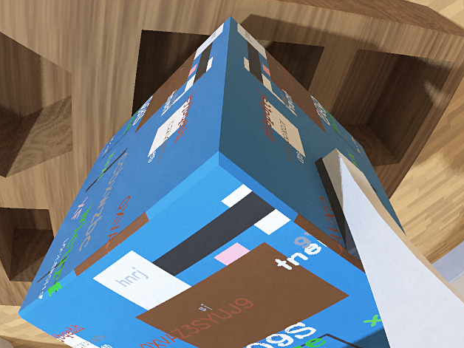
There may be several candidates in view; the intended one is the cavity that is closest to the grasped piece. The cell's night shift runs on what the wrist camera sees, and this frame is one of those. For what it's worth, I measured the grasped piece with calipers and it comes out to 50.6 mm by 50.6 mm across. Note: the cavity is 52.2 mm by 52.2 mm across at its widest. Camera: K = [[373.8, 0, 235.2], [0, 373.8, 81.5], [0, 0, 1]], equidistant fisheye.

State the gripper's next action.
Swing the grasped piece's rear end 13° to the right and 16° away from the viewer, pivoting on its leading end. Roll it 32° anticlockwise, as seen from its rear end. Then slide it straight in.
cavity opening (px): (220, 118)
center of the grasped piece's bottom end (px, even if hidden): (232, 147)
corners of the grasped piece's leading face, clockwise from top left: (230, 19), (357, 145), (233, 237), (107, 145)
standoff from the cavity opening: 13.0 mm
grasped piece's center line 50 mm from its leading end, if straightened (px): (308, 319)
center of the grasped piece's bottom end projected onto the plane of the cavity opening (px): (219, 118)
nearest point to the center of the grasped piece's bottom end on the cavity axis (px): (233, 147)
